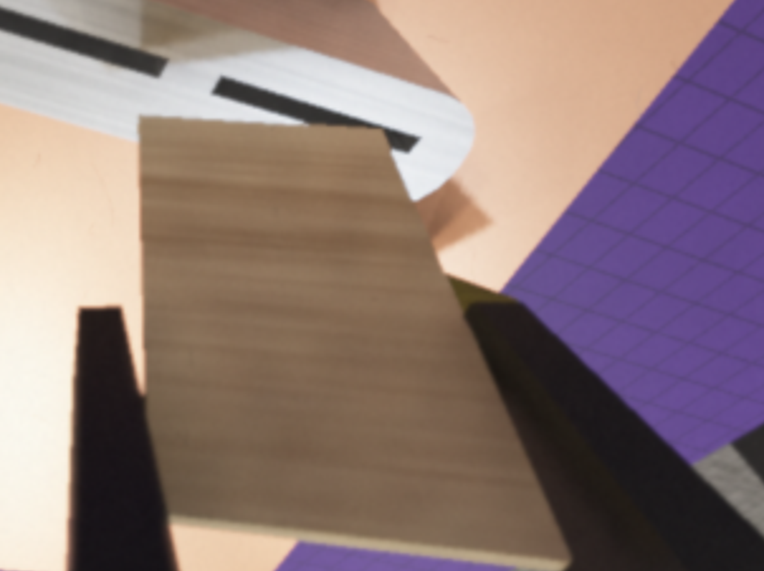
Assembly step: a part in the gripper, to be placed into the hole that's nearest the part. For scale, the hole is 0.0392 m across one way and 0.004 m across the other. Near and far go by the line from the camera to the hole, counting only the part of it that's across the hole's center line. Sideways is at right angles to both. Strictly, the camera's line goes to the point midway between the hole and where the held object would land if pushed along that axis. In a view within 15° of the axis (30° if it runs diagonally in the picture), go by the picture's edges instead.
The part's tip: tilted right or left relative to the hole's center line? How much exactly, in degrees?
Right, 7°
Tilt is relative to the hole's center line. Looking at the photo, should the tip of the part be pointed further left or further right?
It should be pointed further left.
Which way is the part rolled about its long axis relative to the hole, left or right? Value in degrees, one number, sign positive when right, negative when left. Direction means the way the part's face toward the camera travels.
-19
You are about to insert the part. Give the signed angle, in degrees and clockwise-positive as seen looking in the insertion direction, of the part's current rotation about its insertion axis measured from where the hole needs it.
-19°
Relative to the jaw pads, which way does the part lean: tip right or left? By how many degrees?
Right, 8°
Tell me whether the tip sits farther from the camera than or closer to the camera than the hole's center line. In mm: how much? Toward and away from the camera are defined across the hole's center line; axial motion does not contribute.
Closer, 10.3 mm
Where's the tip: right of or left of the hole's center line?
Left
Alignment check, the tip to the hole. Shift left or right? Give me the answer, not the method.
Right
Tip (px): [256, 126]
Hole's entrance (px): [318, 116]
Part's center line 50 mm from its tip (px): [314, 380]
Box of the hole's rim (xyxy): [209, 74, 423, 155]
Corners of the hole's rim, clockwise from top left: [220, 74], [423, 137], [408, 155], [209, 94]
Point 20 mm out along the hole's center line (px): [360, 187]
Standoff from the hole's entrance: 8.3 mm
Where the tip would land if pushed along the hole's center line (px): [243, 99]
